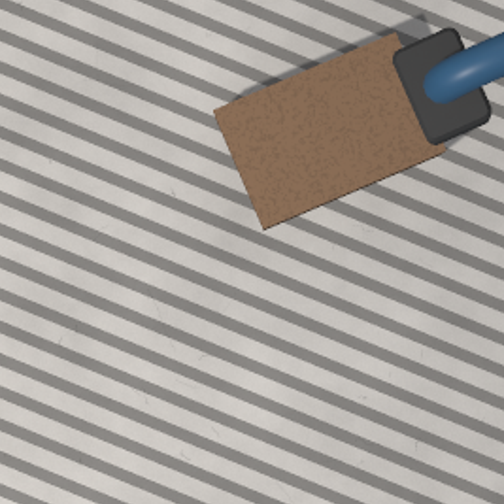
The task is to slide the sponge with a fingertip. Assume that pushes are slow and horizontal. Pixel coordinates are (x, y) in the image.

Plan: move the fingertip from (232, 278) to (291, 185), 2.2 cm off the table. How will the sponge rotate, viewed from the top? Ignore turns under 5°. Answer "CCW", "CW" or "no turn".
no turn

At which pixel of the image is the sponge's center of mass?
(328, 133)

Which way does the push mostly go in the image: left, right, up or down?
up
